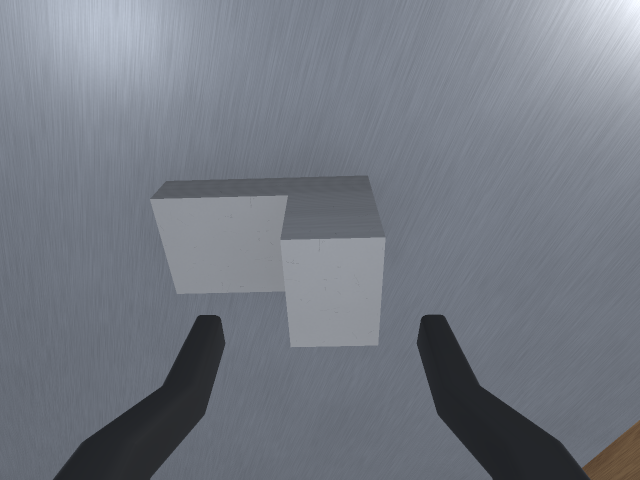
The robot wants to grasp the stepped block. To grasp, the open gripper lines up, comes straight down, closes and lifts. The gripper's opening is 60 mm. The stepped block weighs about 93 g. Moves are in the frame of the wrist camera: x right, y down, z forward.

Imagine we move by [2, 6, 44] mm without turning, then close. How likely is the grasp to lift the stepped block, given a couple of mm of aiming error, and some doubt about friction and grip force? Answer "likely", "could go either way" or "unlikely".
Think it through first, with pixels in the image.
Open fingertips: [253, 321] and [395, 321]
Their height above the table: 24 mm
Way in: clear.
Between the pads: nothing. They close 5 mm to the side of it.
Answer: unlikely
